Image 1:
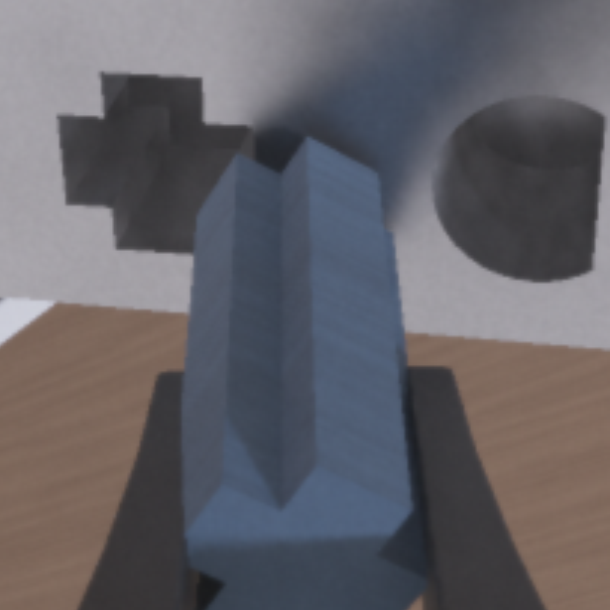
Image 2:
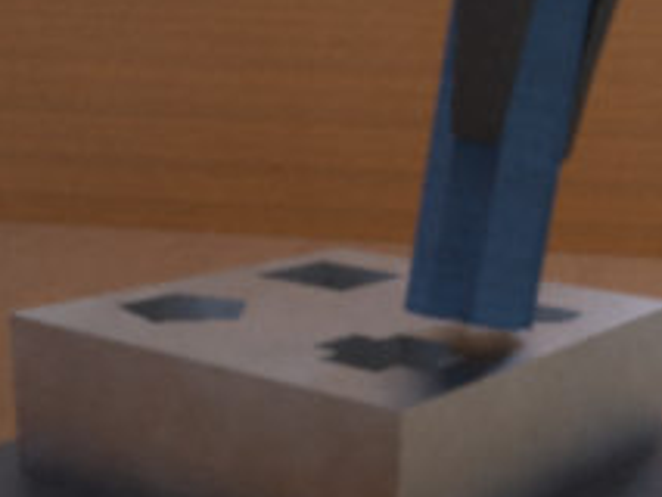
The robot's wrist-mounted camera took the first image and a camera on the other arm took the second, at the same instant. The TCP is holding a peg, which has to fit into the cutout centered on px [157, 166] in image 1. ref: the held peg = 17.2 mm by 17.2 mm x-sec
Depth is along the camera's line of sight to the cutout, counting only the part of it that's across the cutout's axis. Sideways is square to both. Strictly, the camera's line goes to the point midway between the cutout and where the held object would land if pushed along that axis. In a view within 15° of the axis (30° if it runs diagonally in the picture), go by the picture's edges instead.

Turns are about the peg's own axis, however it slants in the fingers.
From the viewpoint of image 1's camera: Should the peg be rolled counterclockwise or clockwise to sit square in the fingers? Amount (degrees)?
Counterclockwise, 31.9°
